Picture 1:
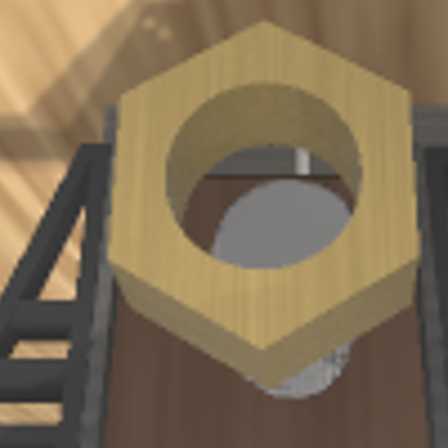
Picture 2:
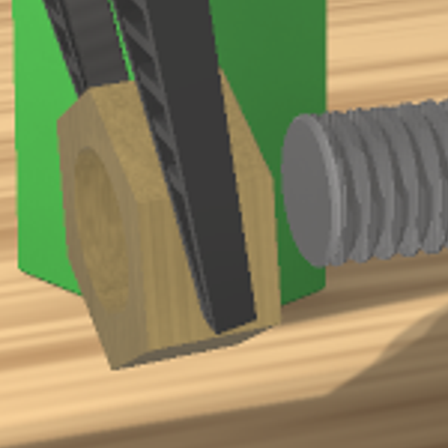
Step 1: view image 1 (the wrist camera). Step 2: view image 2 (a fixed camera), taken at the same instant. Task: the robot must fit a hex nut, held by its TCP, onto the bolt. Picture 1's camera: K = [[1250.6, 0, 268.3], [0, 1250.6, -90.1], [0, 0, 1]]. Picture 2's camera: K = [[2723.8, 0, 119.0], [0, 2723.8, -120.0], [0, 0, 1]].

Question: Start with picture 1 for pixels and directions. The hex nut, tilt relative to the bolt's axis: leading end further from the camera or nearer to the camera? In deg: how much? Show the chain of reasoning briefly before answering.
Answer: Leading end at (270, 227)
10 mm back along its center line: (265, 187)
If it were straight, that would be at (269, 194)
The difference has a component of 7.0 px further from the camera
At about 11.13 px/mm, that's 7.0 / 11.13 = 0.6 mm
Its tail end leans asin(0.6 / 10) = 3° that way, so its leading end points nearer to the camera
So: 3 deg nearer
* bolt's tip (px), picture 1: (289, 252)
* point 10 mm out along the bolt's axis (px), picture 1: (289, 222)
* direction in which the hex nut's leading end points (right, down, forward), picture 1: [0.05, 0.56, 0.83]
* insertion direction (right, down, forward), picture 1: [0.01, 0.51, 0.86]
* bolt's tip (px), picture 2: (305, 191)
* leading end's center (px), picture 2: (230, 206)
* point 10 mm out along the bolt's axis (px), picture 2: (211, 202)
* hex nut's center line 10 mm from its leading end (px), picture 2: (135, 225)
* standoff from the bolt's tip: 8.5 mm
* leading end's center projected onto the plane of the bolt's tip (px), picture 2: (312, 197)
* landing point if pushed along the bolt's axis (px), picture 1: (271, 252)
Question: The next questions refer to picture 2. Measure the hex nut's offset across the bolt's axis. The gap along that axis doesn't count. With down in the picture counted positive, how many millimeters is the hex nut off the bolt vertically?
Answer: 0.6 mm
